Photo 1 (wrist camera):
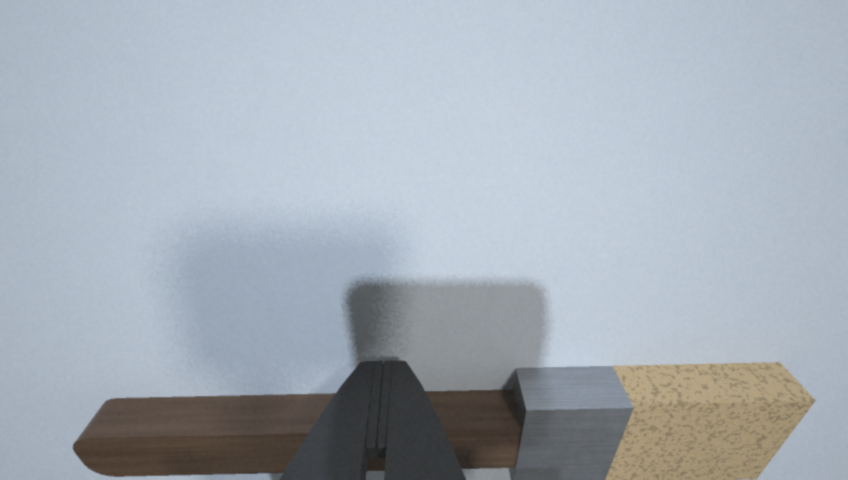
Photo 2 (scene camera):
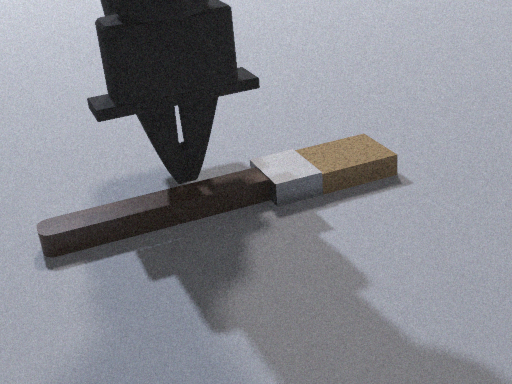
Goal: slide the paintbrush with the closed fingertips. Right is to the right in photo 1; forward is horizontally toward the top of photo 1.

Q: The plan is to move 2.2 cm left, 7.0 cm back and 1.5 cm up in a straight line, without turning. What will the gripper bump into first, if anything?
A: The paintbrush
